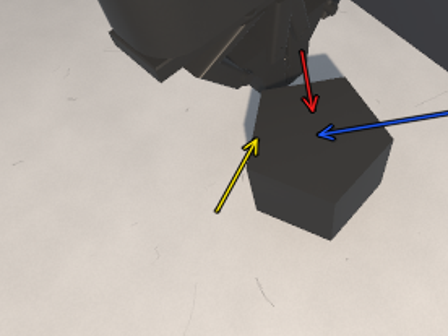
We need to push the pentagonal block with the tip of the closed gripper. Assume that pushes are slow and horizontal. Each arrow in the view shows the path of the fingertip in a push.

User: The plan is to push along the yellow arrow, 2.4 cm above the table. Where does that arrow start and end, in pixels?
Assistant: From (216, 211) to (256, 139)

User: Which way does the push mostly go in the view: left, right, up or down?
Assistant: up

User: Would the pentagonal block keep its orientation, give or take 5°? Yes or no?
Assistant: No
